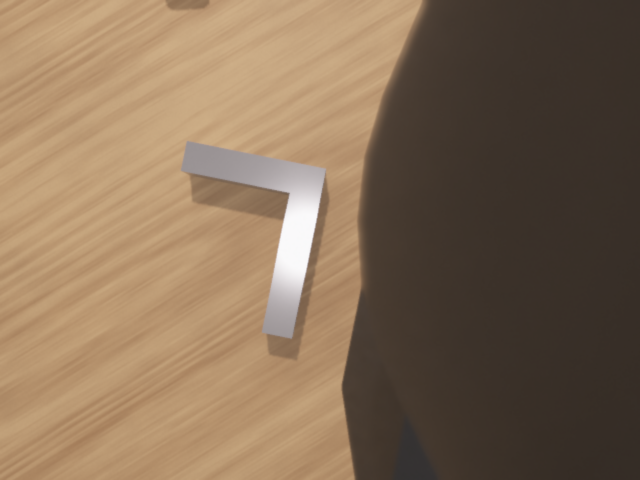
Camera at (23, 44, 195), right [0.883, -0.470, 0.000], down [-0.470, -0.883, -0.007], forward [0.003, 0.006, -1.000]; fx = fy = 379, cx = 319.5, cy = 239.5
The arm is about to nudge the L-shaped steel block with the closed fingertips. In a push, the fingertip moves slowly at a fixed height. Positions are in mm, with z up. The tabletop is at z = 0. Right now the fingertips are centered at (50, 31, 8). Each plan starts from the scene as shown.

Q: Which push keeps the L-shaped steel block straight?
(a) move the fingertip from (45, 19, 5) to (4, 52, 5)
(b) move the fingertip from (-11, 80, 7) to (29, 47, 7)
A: (b)

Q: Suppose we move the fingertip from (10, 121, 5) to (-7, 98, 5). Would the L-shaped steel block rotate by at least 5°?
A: Yes

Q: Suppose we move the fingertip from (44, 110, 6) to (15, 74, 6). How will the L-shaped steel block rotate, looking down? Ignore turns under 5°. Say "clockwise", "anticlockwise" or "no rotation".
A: no rotation

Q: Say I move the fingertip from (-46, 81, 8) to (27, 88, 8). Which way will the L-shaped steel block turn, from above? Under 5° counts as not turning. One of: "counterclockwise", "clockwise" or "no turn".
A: clockwise
